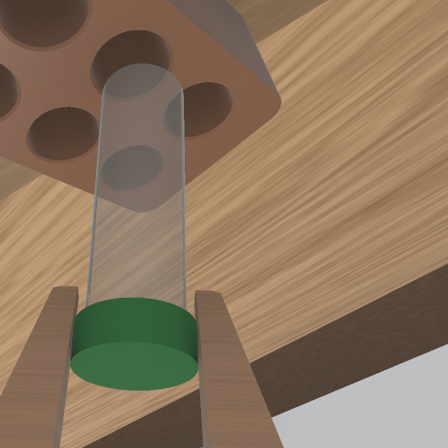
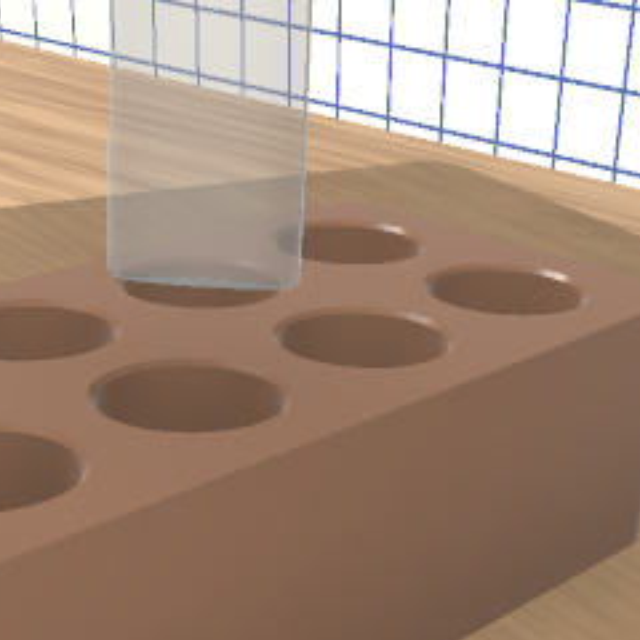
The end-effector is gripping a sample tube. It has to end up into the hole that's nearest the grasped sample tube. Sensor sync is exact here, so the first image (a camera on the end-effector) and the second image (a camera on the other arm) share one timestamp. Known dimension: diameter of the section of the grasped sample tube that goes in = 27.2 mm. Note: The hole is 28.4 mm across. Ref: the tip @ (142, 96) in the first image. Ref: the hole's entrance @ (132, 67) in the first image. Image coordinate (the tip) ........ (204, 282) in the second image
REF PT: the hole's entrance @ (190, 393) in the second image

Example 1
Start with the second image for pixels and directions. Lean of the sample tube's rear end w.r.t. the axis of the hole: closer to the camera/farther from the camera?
Farther
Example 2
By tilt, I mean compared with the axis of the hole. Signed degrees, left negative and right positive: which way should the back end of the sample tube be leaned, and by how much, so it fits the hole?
-3°
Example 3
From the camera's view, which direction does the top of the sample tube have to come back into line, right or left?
Left
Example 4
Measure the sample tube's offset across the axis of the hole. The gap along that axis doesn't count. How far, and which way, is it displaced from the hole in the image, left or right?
2.4 mm right
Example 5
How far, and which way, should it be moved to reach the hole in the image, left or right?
2.4 mm left
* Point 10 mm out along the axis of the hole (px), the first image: (138, 87)
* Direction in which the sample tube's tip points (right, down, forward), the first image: [0.03, -0.89, 0.46]
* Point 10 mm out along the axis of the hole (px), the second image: (188, 327)
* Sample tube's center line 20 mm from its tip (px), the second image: (208, 133)
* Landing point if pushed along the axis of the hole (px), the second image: (206, 393)
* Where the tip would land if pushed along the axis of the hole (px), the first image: (132, 62)
